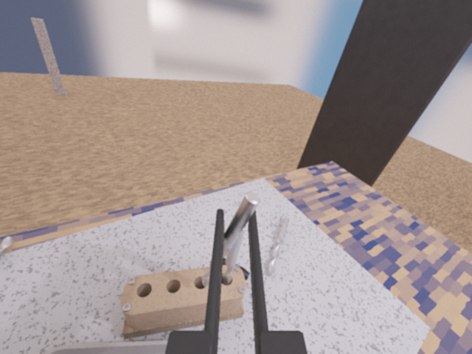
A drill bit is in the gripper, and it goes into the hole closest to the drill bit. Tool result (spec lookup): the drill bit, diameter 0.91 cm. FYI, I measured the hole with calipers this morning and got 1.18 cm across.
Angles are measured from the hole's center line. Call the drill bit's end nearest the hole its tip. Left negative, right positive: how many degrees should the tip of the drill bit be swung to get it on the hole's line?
12°
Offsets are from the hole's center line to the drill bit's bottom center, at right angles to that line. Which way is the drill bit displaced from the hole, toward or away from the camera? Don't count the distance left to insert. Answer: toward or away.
toward
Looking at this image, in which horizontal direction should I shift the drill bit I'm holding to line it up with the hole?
To the left.
